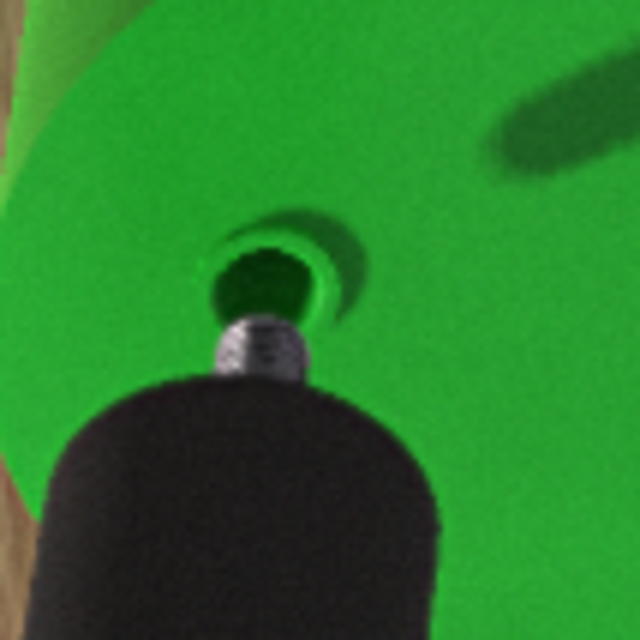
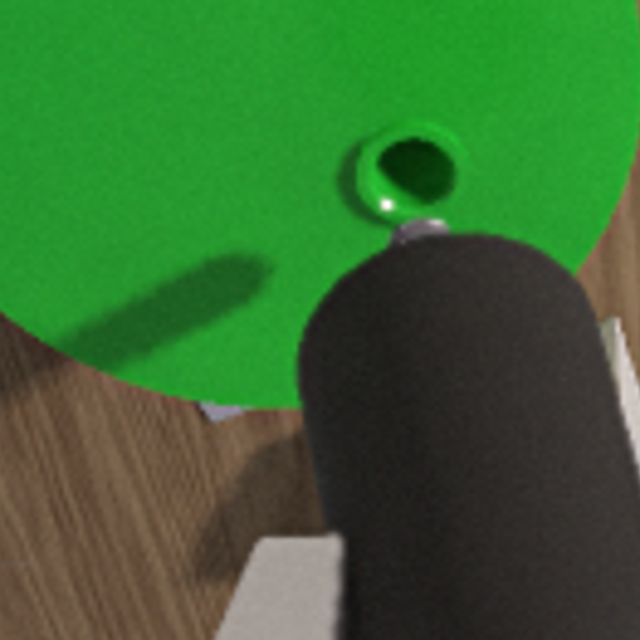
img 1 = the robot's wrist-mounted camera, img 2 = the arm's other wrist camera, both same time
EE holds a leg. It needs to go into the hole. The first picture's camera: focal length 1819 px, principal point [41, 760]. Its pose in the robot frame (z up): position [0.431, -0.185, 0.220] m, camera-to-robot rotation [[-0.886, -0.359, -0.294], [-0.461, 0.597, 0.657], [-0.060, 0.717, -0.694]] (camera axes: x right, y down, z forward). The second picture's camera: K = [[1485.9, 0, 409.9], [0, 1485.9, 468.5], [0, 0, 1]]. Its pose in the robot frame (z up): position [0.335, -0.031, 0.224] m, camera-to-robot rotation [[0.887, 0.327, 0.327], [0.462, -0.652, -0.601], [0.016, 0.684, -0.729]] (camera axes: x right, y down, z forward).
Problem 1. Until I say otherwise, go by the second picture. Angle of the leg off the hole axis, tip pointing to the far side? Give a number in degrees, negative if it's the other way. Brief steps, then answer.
If it were straight, the leg would be seen about 35° from end-on
It's seen about 32° from end-on
Its back end leans 35 - 32 = 3° to the near side, so its tip points to the far side
Answer: +3
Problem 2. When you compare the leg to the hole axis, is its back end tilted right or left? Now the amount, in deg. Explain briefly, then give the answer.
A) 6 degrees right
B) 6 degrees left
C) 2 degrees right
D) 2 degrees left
Tip at [420, 247]
50 mm back along its center line: [495, 554]
If it were straight, that would be at [432, 585]
The difference has a component of 63.0 px right
At about 11.82 px/mm, that's 63.0 / 11.82 = 5.3 mm
Its back end leans asin(5.3 / 50) = 6° that way, so its tip points left
Answer: A
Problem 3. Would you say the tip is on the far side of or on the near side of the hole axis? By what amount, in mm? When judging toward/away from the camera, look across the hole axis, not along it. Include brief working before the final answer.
The second picture: tip at [420, 247], hole at [412, 177]
The first picture: tip at [264, 352], hole at [266, 297]
Let g be the gap along the axis, d the offset away from the second picture's camera, and s the offset to the right in the second picture
s ≈ 0.6 mm
In the second picture it looks 7.6 mm out along the axis: 0.53 g + 0.85 d = 7.6
In the first picture it looks 4.5 mm out along the axis: 0.53 g - 0.85 d - 0.08 s = 4.5
Solving: g = 11.5 mm, d = 1.8 mm
Answer: 1.8 mm to the far side
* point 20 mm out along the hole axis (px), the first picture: [273, 431]
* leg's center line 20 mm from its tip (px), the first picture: [241, 512]
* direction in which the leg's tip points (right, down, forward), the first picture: [0.16, -0.75, 0.64]
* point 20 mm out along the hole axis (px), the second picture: [415, 280]
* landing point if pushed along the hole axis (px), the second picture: [418, 190]
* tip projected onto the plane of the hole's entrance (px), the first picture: [260, 278]
